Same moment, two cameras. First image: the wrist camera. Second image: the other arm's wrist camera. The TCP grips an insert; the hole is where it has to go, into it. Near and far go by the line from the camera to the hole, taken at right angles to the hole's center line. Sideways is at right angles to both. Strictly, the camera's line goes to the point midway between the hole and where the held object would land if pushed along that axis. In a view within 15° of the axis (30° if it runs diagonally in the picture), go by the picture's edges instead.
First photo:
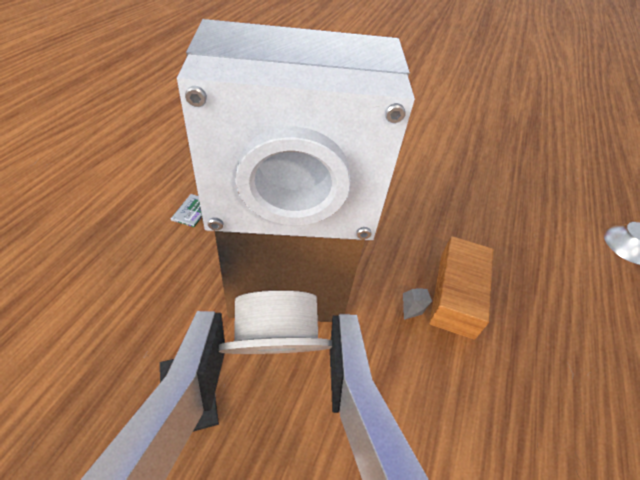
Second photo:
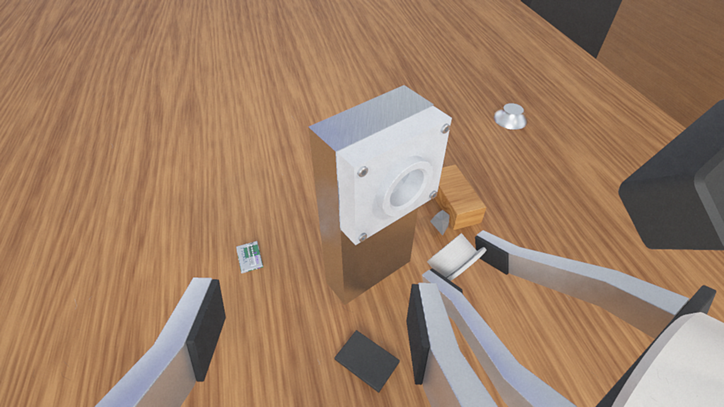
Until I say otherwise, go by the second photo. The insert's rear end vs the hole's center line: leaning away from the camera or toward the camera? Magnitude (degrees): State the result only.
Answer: Away, 21 degrees

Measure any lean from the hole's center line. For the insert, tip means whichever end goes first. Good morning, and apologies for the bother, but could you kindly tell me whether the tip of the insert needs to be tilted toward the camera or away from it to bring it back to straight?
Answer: Away

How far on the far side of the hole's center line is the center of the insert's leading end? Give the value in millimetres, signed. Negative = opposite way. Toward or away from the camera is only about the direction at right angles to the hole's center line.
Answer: 12.9

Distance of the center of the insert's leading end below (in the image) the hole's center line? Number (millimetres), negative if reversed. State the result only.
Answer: 13.2

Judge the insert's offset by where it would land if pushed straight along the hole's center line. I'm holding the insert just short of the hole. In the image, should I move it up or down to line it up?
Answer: up

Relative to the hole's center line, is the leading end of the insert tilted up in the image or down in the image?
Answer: Up

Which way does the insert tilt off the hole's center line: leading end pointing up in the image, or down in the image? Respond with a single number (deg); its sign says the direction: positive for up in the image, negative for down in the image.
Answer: 8
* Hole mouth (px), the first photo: (293, 186)
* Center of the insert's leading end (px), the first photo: (276, 299)
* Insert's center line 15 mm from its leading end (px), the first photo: (276, 342)
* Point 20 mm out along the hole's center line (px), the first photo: (290, 224)
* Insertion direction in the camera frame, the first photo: [0.00, -0.75, 0.66]
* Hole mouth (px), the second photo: (409, 190)
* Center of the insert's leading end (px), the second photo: (444, 247)
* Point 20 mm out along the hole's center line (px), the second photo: (429, 207)
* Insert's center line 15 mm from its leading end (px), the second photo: (459, 265)
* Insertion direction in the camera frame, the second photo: [-0.61, -0.58, 0.54]
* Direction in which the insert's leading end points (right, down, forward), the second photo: [-0.62, -0.76, 0.19]
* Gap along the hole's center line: 40.0 mm
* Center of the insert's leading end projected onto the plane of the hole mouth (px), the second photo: (402, 210)
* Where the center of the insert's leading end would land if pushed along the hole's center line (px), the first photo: (283, 218)
